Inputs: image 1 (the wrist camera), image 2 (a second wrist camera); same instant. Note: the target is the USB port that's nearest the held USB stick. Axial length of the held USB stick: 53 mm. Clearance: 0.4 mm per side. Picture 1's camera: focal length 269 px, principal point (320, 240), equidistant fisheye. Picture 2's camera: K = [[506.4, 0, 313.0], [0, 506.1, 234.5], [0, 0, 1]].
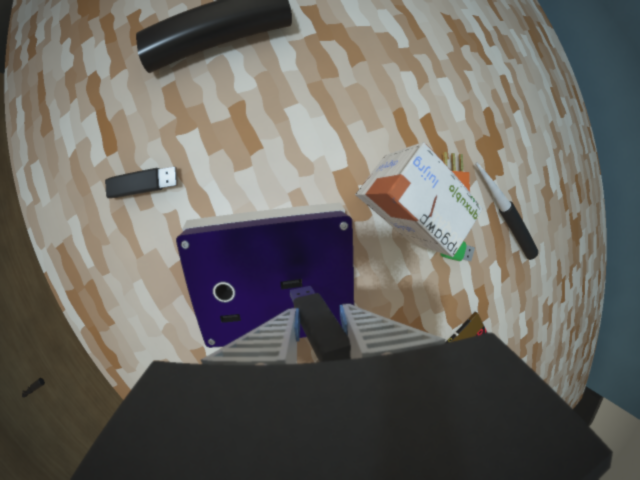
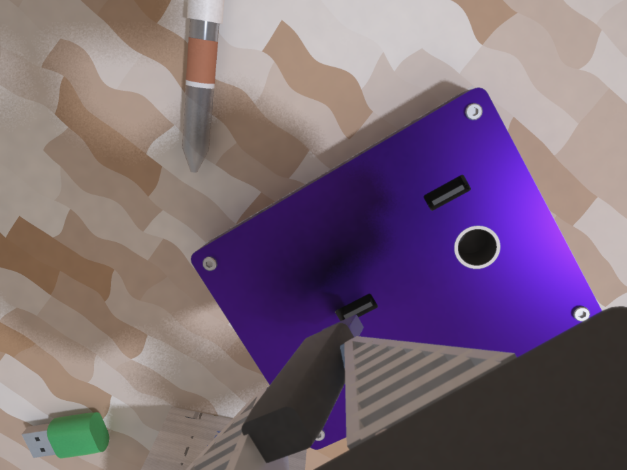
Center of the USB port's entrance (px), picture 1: (291, 284)
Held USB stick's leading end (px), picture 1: (300, 291)
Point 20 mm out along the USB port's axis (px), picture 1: (295, 300)
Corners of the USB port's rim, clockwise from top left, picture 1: (280, 281), (301, 278), (302, 286), (281, 289)
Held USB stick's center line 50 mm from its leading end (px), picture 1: (335, 351)
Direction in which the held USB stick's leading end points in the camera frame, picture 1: [-0.34, -0.34, 0.88]
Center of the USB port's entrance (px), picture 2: (356, 309)
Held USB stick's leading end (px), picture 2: (342, 328)
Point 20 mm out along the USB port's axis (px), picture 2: (353, 336)
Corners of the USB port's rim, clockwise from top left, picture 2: (334, 311), (370, 292), (378, 307), (342, 325)
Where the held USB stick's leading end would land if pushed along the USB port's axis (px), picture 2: (345, 315)
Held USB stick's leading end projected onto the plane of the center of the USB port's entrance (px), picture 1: (298, 283)
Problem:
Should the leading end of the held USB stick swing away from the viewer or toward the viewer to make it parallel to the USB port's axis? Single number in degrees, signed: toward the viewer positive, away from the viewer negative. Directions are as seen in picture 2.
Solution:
-1
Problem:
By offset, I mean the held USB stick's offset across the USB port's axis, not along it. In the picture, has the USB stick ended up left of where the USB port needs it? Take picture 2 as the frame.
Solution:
Yes
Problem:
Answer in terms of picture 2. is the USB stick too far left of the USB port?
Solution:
yes
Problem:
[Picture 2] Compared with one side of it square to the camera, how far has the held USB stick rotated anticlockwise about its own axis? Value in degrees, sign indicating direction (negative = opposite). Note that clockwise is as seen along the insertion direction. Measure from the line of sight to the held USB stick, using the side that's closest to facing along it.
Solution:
-31
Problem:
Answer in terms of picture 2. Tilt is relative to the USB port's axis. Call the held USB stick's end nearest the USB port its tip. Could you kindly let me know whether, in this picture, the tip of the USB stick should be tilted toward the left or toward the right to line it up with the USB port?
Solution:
The tip should be tilted toward the left.
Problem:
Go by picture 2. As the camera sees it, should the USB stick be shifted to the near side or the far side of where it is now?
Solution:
the near side
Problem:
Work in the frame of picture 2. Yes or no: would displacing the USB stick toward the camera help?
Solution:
Yes
